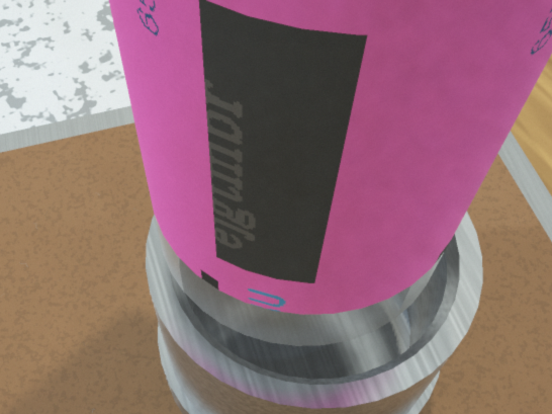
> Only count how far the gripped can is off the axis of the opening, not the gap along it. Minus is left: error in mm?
-3.6 mm
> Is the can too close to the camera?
No.
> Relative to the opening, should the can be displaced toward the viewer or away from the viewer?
Toward the viewer
